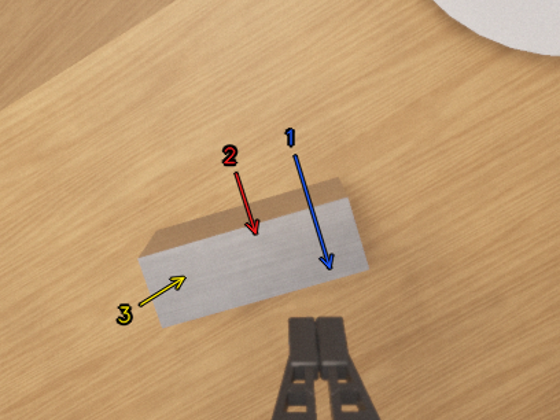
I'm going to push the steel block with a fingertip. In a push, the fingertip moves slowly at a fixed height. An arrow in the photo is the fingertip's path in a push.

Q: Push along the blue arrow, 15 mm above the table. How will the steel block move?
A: It slides, and turns clockwise by about 45° (seen from above).
